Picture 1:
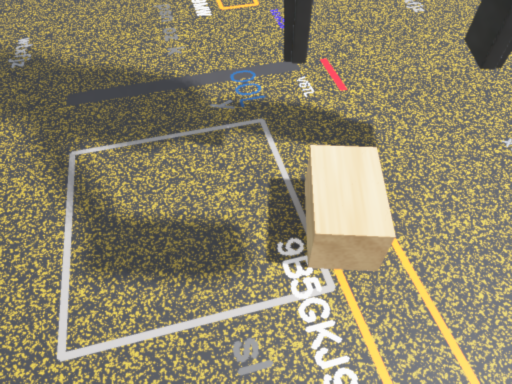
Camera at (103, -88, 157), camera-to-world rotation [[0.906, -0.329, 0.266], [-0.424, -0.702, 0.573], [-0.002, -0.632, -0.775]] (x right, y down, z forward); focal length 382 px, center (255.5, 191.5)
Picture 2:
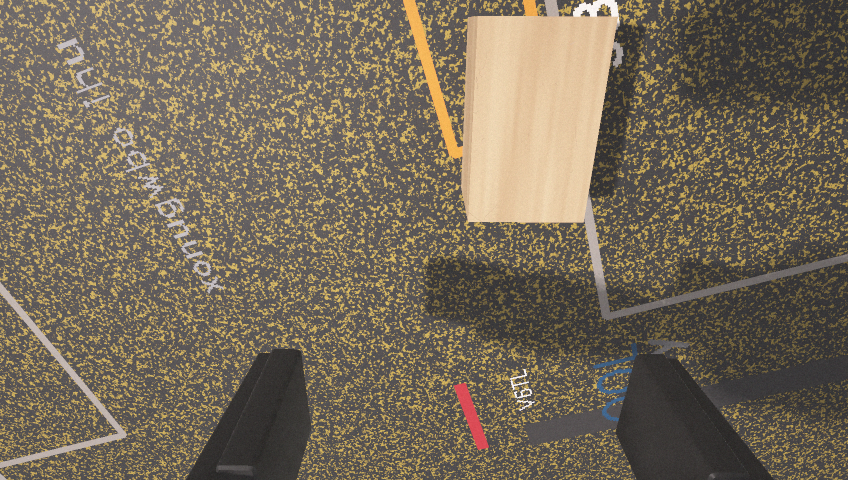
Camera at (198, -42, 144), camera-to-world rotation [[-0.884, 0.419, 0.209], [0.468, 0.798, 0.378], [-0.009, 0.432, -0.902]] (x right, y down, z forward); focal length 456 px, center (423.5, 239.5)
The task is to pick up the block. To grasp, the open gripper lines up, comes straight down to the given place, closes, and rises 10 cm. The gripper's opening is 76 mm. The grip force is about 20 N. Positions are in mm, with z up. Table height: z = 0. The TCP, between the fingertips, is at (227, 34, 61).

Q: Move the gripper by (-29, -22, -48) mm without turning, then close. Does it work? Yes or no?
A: Yes
